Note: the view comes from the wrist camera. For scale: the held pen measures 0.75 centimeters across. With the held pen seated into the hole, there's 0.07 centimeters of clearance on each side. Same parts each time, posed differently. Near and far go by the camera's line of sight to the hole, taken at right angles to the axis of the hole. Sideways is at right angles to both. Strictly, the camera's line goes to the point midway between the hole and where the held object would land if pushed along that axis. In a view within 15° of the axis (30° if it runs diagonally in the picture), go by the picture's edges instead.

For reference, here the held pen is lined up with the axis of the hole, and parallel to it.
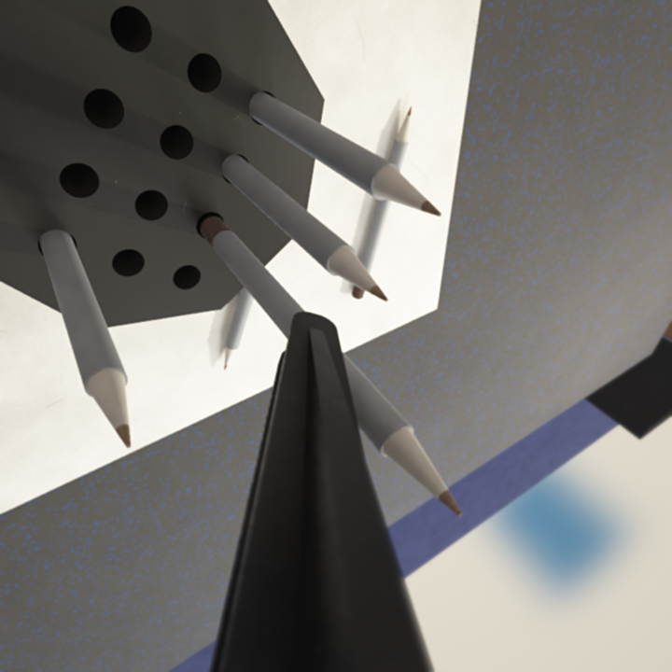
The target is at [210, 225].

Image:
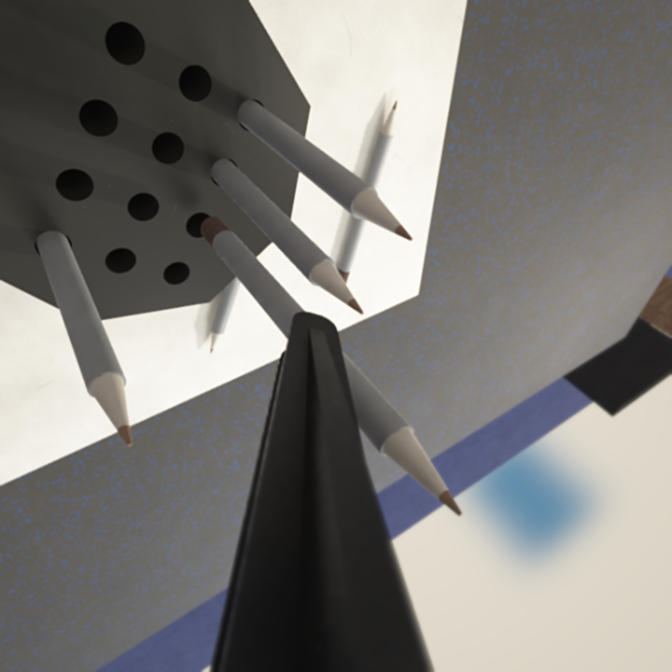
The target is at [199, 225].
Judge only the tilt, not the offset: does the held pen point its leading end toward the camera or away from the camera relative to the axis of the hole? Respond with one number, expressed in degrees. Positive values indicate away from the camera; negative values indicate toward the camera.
+3.7
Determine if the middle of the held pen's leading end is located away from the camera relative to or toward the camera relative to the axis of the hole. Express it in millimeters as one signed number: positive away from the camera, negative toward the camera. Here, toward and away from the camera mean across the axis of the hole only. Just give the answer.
-3.0
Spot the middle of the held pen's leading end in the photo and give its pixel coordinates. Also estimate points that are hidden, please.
[211, 226]

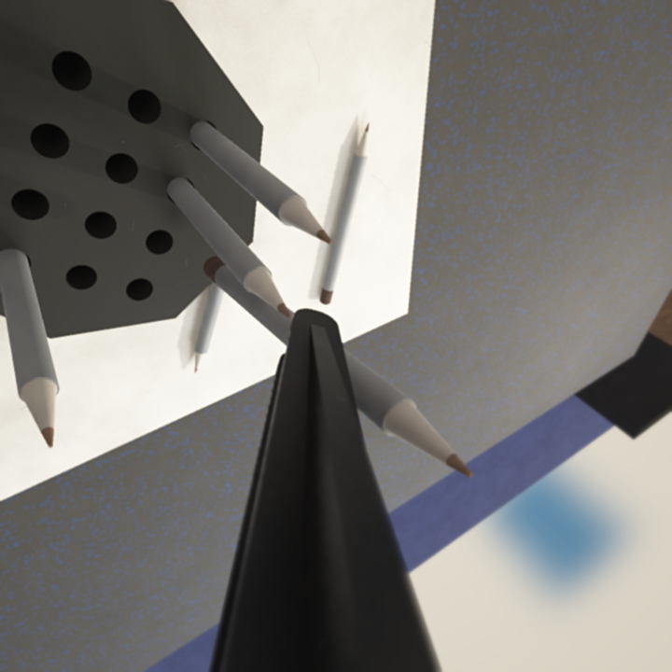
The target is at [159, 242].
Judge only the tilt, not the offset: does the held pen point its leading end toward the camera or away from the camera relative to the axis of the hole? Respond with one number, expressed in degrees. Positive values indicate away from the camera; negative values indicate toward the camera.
+10.6
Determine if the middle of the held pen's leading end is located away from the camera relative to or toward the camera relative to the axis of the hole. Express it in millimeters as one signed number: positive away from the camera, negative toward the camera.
+6.6
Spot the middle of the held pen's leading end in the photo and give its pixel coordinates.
[213, 266]

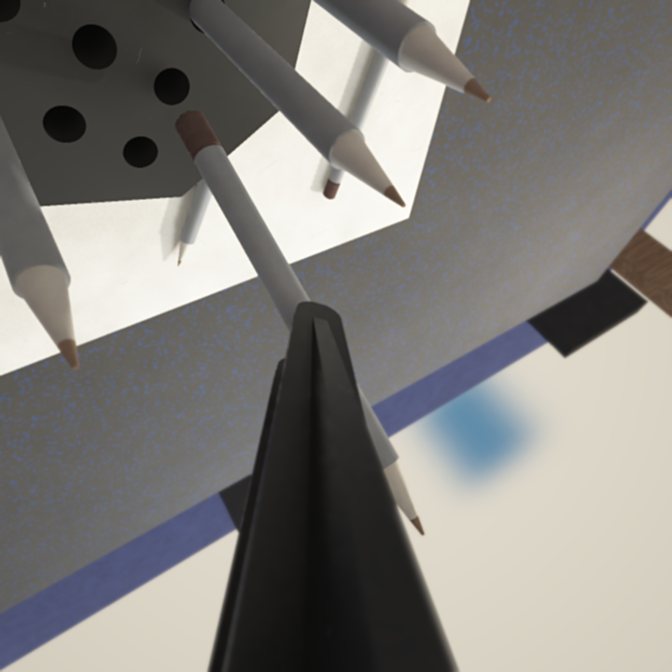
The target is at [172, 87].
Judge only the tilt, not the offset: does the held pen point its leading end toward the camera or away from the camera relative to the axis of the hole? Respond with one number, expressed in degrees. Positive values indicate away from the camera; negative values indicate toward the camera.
-19.2
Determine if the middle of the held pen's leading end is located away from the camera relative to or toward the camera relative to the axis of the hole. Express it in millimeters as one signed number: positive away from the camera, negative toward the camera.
+2.2
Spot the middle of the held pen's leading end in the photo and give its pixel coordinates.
[188, 118]

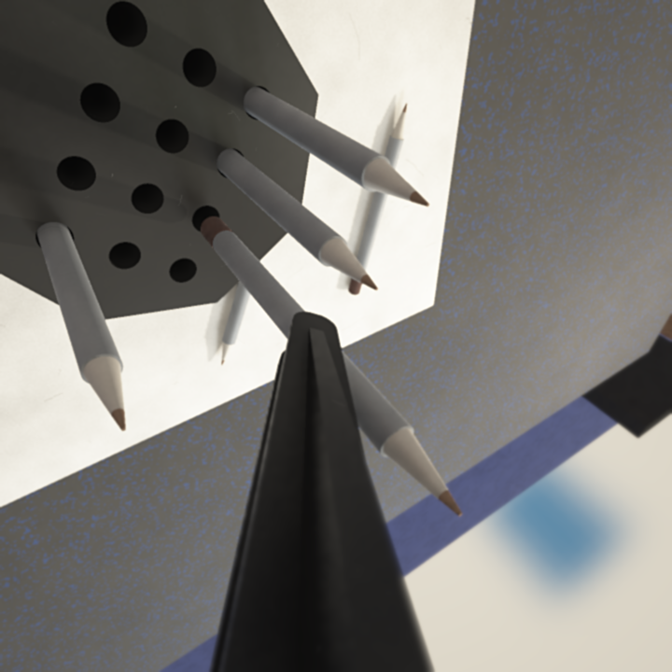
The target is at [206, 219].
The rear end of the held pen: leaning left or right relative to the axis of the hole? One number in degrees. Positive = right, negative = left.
0.0
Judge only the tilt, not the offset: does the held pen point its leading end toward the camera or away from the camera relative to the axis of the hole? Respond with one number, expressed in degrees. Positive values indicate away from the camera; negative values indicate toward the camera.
+0.1
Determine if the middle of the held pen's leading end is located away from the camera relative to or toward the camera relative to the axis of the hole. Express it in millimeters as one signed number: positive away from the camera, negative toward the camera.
+0.4
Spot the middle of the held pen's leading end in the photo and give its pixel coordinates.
[211, 226]

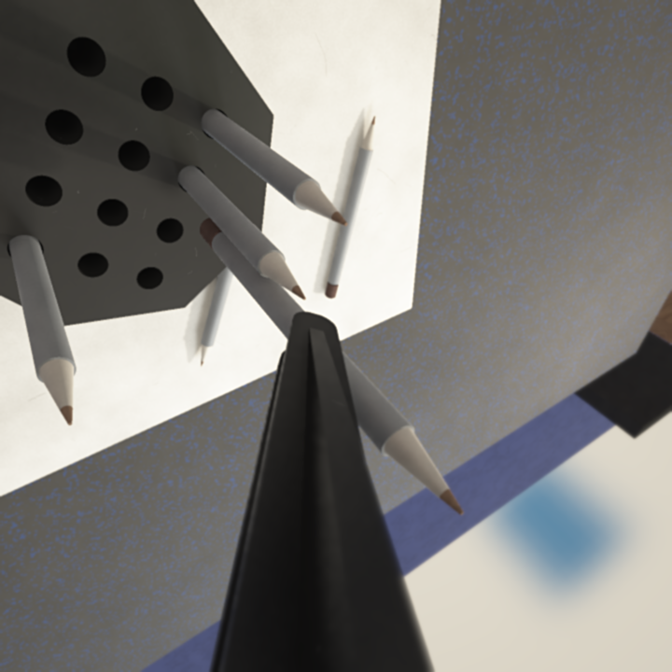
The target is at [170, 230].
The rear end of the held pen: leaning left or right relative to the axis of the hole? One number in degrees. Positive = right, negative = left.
+0.3
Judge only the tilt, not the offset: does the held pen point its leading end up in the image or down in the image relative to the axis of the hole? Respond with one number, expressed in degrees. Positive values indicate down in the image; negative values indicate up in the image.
+0.1
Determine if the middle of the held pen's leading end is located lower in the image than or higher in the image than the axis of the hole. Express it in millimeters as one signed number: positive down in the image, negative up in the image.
-7.4
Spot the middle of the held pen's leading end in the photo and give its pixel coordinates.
[210, 227]

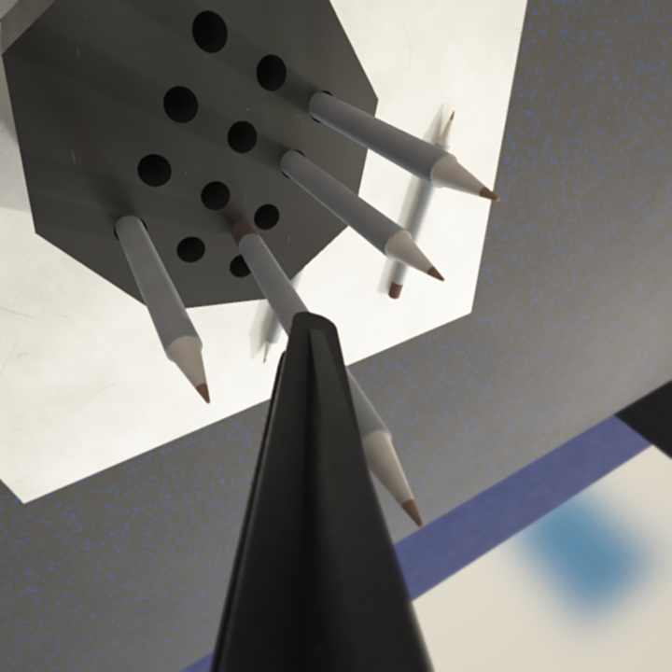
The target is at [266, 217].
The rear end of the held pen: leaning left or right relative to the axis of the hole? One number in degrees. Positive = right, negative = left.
-3.7
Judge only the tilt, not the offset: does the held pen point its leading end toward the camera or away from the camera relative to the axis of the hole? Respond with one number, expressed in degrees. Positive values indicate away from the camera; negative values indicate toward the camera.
+4.9
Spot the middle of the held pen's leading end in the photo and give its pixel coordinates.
[242, 230]

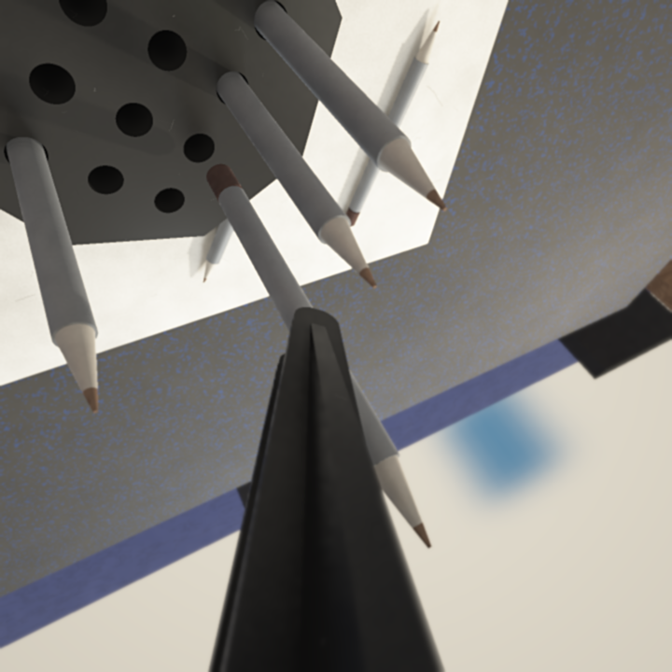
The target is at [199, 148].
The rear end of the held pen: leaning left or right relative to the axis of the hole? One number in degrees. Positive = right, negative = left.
-0.7
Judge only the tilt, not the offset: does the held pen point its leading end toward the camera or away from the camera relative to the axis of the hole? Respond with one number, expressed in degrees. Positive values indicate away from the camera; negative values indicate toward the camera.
-1.1
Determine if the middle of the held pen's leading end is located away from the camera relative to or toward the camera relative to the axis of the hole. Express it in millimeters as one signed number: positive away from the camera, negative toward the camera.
+5.0
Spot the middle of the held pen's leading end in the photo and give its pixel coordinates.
[218, 173]
